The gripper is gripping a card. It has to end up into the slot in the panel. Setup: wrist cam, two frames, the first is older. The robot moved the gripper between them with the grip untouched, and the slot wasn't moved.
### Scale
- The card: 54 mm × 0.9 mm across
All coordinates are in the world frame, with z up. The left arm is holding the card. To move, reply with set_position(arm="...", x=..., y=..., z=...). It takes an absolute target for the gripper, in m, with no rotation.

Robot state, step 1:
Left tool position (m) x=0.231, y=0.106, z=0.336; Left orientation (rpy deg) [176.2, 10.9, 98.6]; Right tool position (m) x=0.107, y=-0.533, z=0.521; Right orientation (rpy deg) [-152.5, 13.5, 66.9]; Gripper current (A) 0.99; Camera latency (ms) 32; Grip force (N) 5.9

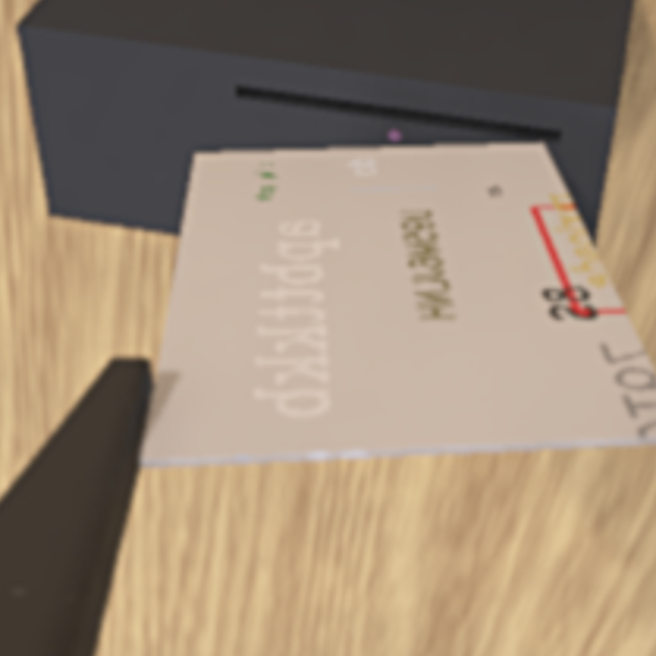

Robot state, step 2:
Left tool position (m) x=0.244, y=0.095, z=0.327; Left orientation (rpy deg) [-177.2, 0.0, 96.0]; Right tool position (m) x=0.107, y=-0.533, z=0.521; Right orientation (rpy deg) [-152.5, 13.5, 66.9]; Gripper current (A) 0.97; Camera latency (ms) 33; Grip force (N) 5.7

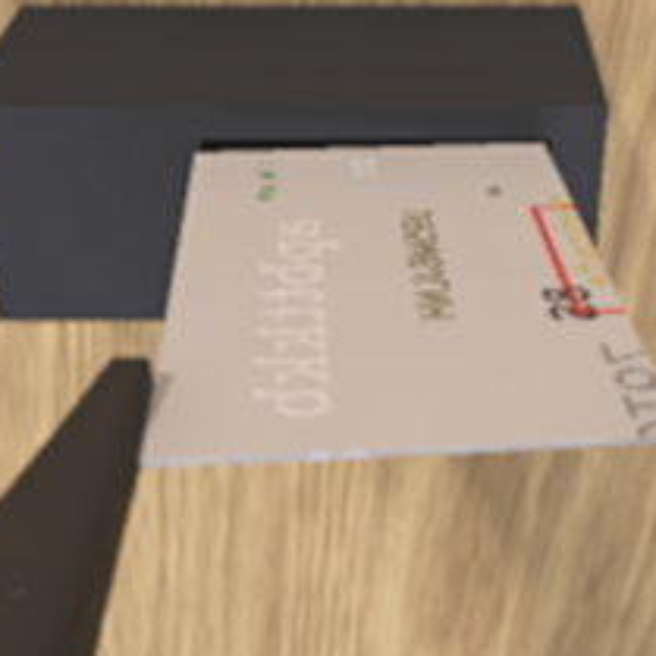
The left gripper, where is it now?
x=0.244, y=0.095, z=0.327
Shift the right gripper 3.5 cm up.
set_position(arm="right", x=0.107, y=-0.533, z=0.556)
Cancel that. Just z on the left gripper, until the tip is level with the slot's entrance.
set_position(arm="left", x=0.244, y=0.095, z=0.323)
